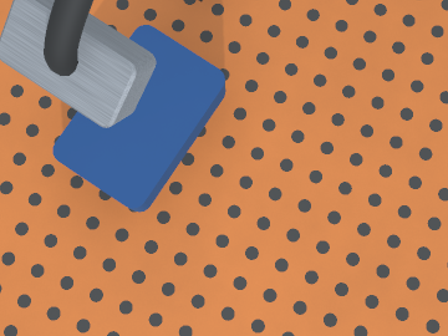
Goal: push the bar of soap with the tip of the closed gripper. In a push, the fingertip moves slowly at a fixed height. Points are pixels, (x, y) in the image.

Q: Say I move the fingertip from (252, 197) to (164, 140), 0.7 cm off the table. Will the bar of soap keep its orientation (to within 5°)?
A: Yes
